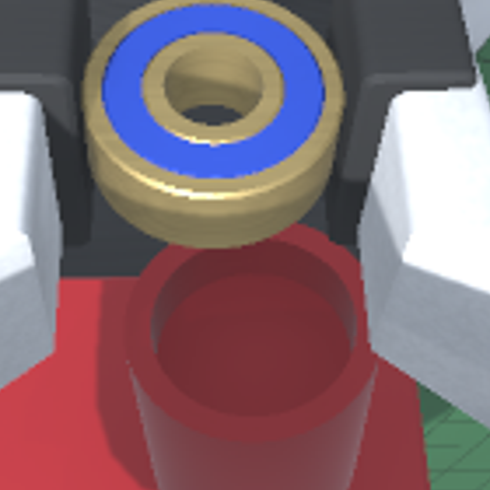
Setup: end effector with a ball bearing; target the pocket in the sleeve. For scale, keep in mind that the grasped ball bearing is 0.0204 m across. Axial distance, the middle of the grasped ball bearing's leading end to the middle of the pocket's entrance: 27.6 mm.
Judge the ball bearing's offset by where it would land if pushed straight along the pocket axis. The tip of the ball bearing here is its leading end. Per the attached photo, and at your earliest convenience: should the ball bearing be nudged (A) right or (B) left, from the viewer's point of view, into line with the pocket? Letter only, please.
A

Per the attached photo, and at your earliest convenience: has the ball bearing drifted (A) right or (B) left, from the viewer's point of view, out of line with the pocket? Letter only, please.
B

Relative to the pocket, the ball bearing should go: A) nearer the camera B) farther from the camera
A

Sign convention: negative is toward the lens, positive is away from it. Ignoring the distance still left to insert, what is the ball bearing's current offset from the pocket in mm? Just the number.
3

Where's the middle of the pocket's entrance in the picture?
(253, 323)

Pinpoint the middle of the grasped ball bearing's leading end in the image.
(211, 141)

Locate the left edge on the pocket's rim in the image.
(150, 326)

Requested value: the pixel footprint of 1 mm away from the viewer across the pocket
8.6

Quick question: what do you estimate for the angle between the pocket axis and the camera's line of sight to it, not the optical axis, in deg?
28°

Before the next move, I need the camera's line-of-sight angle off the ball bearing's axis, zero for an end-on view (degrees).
35°

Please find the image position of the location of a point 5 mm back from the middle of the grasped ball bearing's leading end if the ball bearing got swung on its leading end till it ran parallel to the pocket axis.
(208, 103)

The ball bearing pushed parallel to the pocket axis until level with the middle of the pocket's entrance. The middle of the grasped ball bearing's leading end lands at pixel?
(220, 301)
